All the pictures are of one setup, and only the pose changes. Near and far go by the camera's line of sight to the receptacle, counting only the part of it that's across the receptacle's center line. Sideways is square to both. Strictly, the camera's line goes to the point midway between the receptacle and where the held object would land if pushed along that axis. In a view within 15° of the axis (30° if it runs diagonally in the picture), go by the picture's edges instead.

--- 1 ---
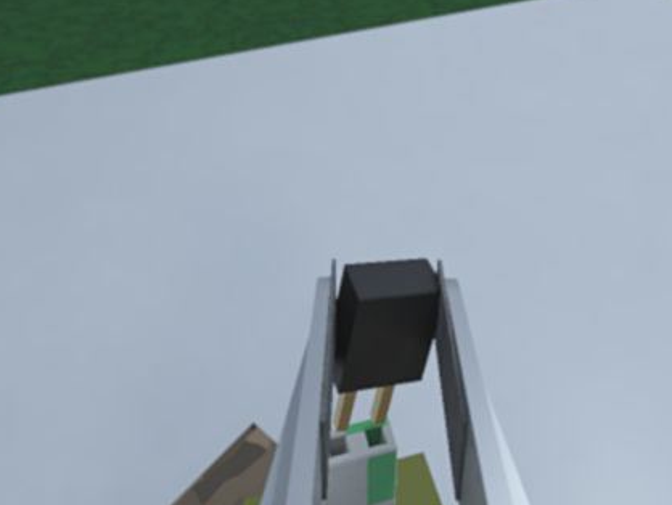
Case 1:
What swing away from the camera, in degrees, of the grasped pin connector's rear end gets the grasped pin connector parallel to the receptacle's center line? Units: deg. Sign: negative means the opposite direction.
-3
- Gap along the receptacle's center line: 0.0077 m

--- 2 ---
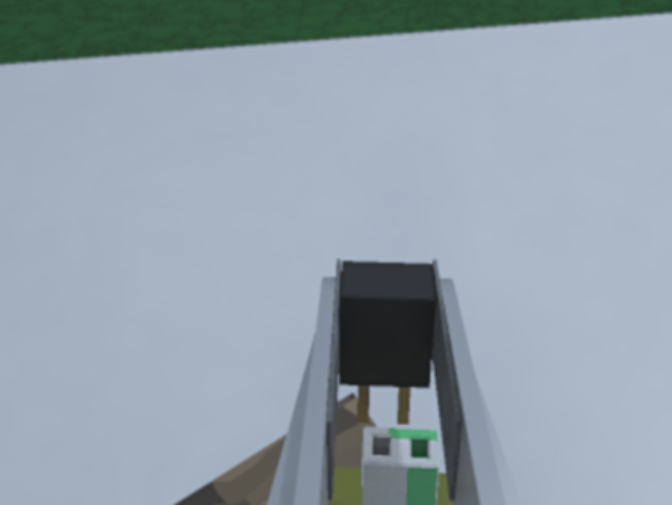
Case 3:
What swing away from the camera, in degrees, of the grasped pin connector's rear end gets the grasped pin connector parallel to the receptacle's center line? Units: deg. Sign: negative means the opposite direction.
-2
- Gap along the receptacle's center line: 0.0089 m

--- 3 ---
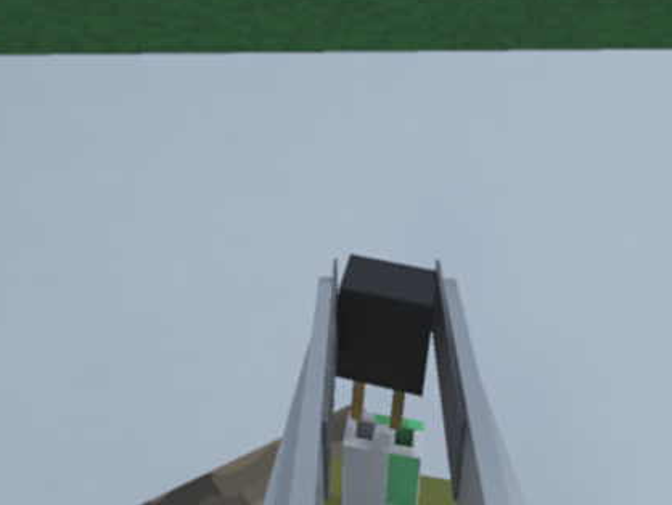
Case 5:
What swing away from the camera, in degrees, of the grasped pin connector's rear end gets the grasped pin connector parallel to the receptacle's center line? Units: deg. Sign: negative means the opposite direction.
-1
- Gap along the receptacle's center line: 0.0031 m

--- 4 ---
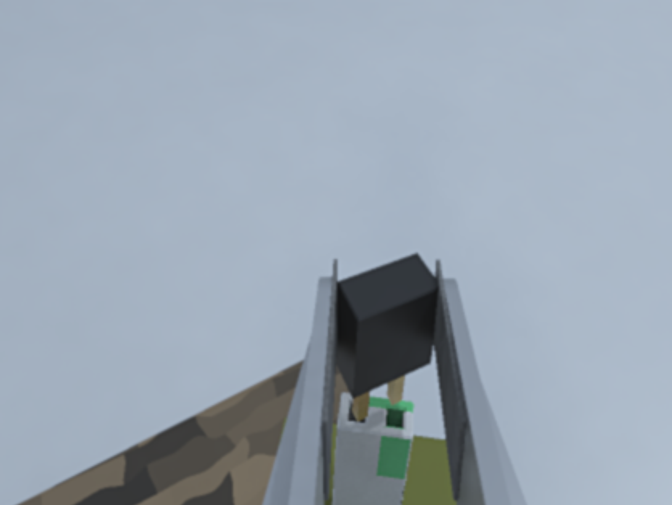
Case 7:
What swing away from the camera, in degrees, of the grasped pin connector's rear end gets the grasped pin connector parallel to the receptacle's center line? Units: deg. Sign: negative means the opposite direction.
-1
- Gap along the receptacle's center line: 0.0040 m

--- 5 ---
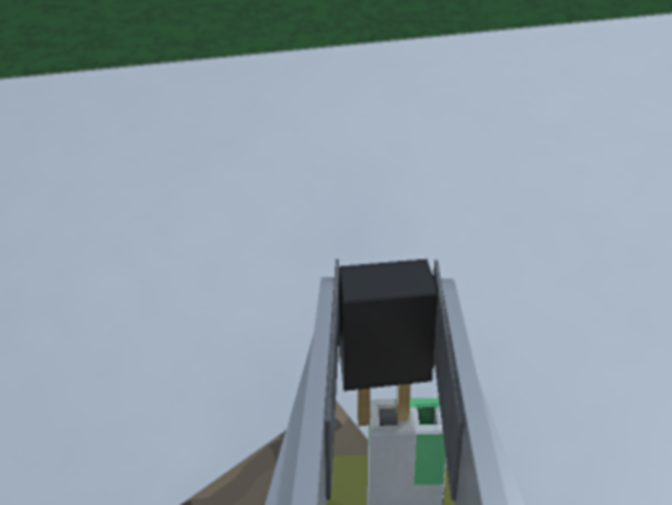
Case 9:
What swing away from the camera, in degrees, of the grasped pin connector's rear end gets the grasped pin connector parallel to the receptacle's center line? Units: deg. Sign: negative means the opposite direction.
0
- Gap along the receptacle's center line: 0.0002 m

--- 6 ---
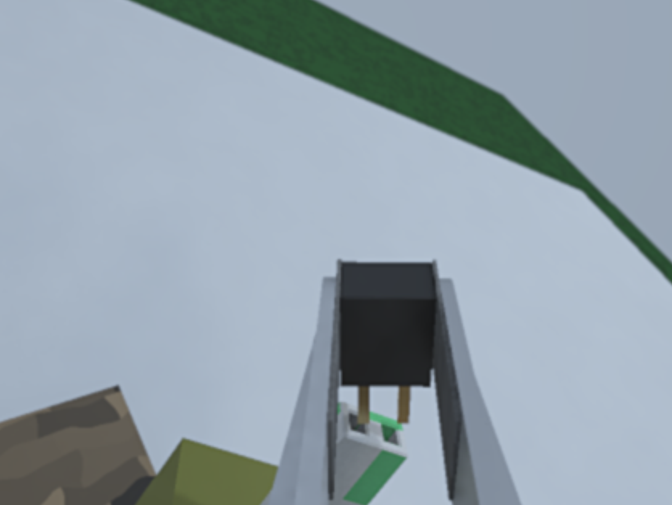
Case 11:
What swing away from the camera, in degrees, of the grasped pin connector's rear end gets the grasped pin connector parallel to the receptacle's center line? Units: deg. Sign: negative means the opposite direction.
24
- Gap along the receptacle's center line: 0.0030 m

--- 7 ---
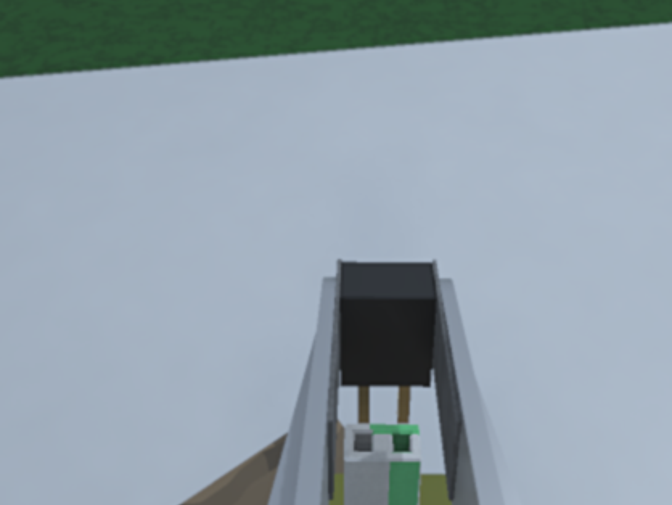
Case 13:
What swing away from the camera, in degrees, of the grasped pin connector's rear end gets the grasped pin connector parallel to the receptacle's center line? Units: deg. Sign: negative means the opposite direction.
0
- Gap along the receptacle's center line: 0.0068 m

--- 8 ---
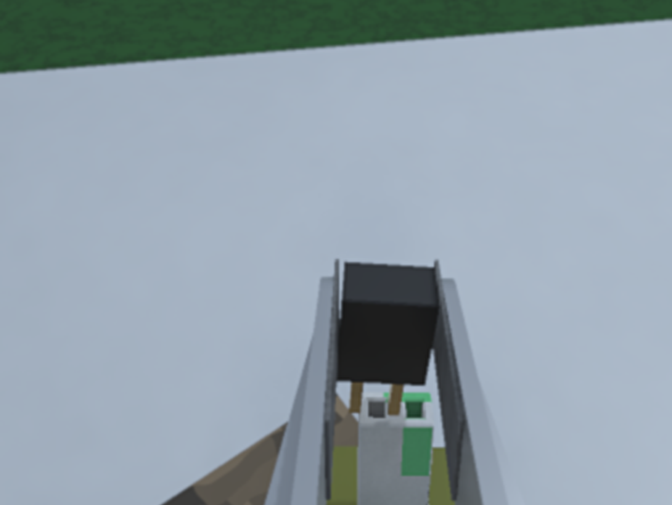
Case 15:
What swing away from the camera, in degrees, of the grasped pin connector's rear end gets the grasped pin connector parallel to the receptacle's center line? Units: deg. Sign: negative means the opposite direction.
4
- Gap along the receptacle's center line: 0.0032 m
